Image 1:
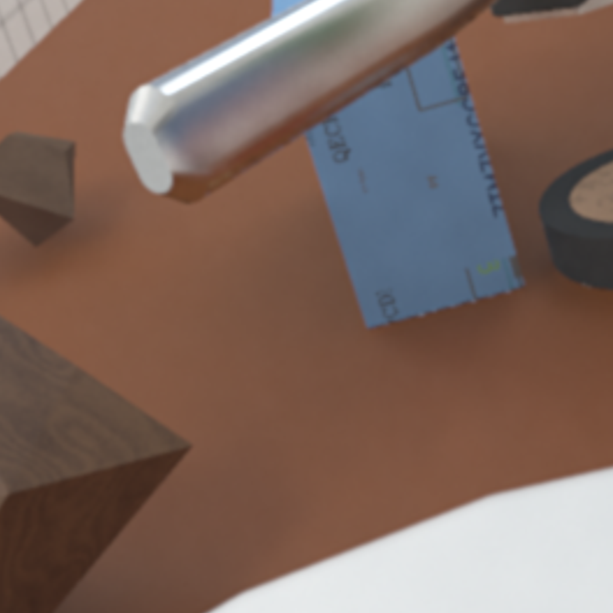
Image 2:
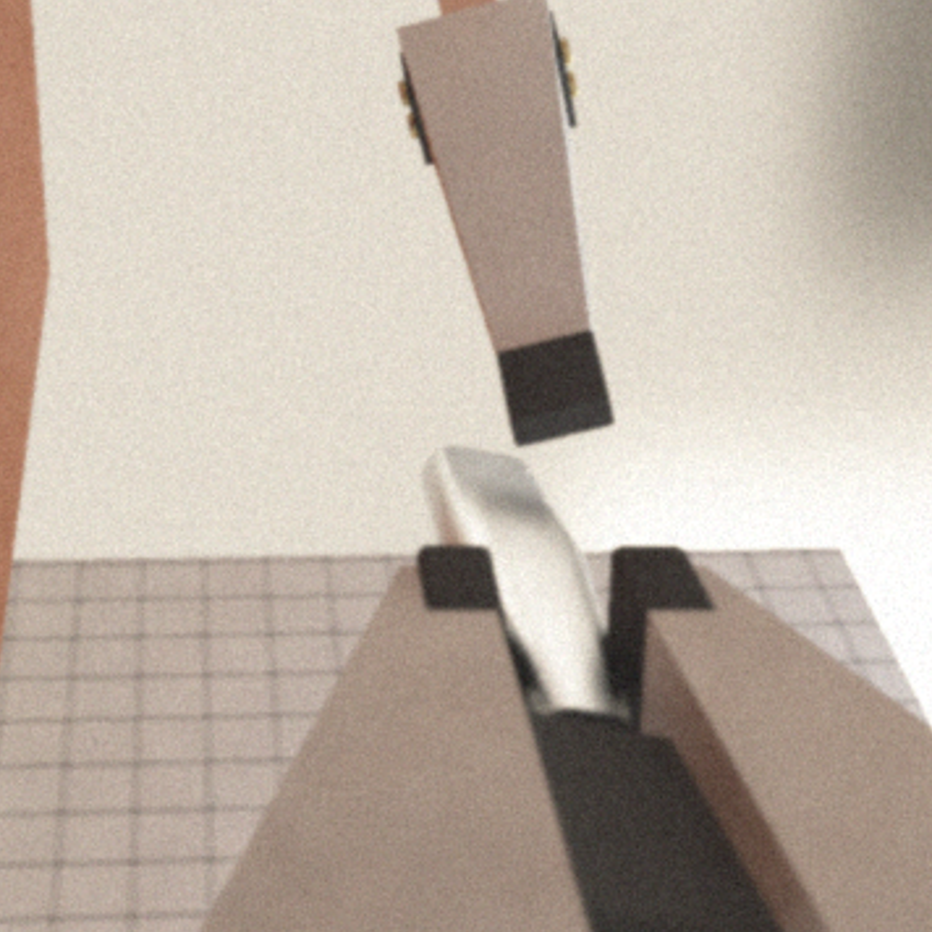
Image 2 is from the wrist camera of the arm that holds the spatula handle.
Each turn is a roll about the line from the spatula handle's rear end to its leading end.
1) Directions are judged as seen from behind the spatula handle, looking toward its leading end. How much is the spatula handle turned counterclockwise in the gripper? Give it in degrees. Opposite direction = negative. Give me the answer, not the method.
-12
